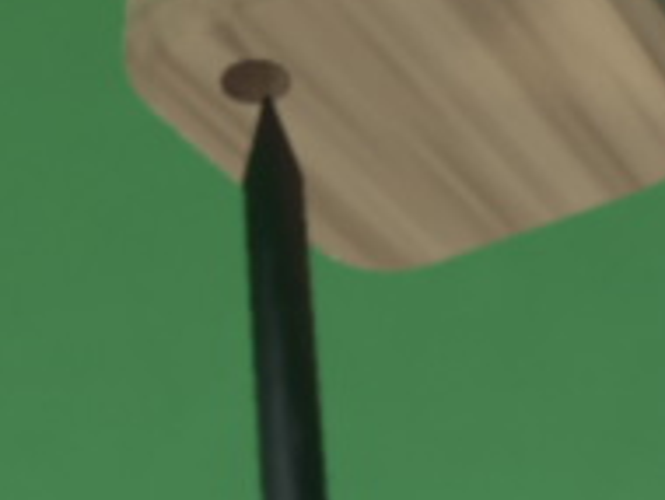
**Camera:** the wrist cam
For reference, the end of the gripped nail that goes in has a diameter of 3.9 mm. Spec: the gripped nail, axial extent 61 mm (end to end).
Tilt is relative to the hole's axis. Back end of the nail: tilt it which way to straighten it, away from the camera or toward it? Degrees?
Toward the camera, 9°
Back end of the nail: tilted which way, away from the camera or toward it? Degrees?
Away from the camera, 9°
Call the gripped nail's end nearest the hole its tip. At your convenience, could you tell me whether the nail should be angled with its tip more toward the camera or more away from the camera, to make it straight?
Away
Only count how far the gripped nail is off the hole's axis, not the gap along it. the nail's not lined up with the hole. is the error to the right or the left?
to the right
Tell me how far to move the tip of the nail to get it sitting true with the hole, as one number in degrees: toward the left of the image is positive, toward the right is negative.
-2°
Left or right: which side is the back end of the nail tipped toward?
Right
